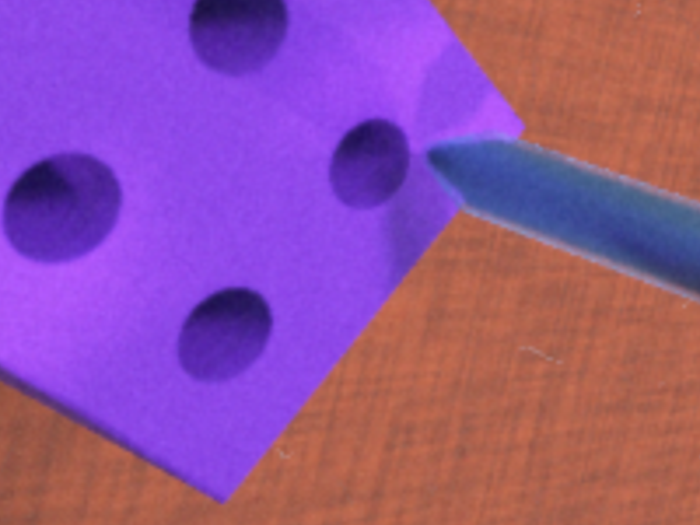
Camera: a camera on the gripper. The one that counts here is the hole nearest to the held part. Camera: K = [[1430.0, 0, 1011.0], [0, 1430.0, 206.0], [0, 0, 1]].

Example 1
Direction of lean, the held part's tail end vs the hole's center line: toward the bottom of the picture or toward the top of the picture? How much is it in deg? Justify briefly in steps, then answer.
Leading end at [429, 152]
30 mm back along its center line: [653, 235]
If it were straight, that would be at [653, 235]
The difference has a component of 0.0 px toward the top of the picture
At about 10.66 px/mm, that's 0.0 / 10.66 = 0.0 mm
Its tail end leans asin(0.0 / 30) = 0° that way
=> 0 degrees

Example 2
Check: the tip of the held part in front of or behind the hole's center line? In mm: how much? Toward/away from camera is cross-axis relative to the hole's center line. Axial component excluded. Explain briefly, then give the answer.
Leading end at [429, 152], hole at [371, 164]
Gap along the axis ≈ 2.6 mm
Pushed straight in, it lands at [411, 145]
Its miss has a component of 29.7 px away from the viewer
Scale that way ≈ 7.71 px/mm
Offset = 29.7 / 7.71 = 3.9 mm
=> behind, 3.9 mm

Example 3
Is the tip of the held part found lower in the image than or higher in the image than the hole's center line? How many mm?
higher, 3.2 mm
